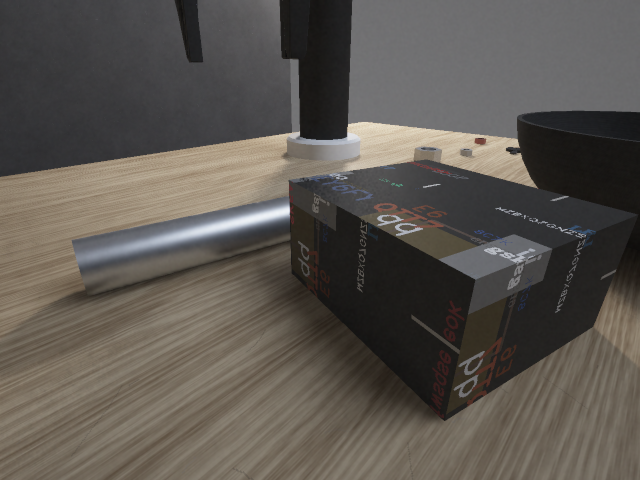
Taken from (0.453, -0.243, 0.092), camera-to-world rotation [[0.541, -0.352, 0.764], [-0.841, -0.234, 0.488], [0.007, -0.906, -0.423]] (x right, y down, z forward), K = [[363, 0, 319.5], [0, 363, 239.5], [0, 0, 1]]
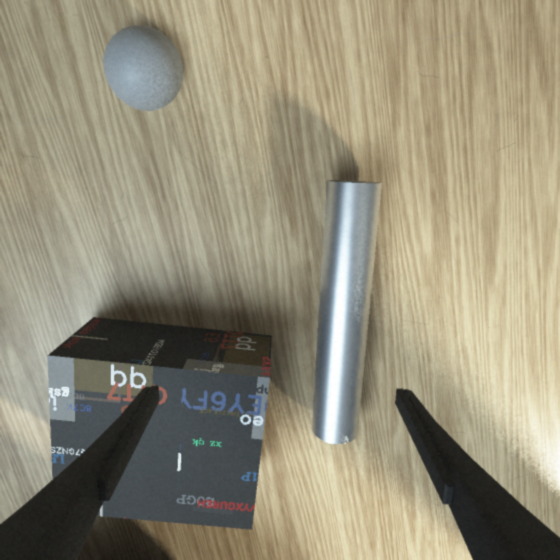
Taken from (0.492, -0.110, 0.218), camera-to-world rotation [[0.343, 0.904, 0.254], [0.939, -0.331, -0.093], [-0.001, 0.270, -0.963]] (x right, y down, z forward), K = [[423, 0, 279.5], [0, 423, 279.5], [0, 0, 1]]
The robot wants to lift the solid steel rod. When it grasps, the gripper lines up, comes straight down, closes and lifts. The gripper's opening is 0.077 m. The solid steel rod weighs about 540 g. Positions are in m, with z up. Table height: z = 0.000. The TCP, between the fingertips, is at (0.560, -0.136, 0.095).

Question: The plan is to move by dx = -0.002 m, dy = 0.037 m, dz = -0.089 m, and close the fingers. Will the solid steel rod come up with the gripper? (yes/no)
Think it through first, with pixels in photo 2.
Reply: Open fingertips: (269, 277) and (418, 279)
Their height above the table: 0.006 m
Way in: clear.
The fingers overlap it by 0.019 m from their tips.
Width at the pads: 0.025 m
Once gripped, the pads press on it head-on.
Weight: about 540 g
Center of mass: (343, 315), 0.018 m horizontally from the middle of where it's gripped
The pads can hold that.
Answer: yes

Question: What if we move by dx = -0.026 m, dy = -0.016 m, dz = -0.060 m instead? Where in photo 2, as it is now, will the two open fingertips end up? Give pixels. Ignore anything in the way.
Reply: (139, 286) and (310, 288)

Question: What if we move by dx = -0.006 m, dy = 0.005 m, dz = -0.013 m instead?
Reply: (175, 355) and (395, 358)
